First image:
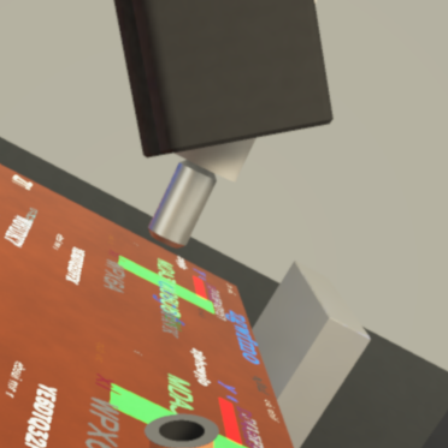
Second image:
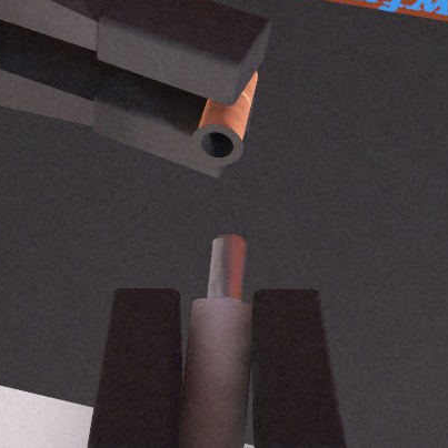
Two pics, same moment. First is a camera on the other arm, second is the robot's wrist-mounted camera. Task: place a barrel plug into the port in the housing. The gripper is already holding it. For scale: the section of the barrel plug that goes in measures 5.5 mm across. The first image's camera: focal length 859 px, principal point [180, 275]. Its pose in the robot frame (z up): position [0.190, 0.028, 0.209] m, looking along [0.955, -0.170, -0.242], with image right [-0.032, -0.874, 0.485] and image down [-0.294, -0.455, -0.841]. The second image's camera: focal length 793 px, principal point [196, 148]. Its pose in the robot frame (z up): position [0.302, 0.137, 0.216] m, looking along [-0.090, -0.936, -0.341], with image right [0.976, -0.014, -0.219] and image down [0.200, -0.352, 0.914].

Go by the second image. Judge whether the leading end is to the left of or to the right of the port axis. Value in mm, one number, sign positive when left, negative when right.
-6.2

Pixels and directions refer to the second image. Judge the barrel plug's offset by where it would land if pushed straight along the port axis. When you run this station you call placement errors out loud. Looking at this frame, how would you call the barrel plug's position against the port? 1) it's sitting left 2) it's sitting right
2

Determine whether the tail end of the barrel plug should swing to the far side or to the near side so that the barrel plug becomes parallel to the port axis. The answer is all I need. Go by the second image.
Near side

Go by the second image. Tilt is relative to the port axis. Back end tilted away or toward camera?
away

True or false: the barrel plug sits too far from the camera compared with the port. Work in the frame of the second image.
False

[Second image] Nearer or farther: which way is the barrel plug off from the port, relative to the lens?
Nearer
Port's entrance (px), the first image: [181, 430]
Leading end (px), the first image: [164, 241]
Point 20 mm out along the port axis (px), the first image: [183, 287]
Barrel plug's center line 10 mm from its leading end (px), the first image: [197, 172]
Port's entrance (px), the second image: [217, 144]
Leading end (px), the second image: [230, 238]
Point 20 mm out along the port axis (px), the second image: [195, 220]
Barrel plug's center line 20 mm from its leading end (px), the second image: [218, 365]
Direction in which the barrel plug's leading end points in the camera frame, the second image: [0.11, -0.91, 0.40]
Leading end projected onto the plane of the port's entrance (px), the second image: [253, 142]
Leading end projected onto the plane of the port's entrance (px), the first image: [163, 409]

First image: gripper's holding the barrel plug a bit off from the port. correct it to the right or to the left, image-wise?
to the right

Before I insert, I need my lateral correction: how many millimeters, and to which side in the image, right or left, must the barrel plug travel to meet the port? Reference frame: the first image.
2.5 mm, right

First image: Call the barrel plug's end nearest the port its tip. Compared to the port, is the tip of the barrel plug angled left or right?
Left.
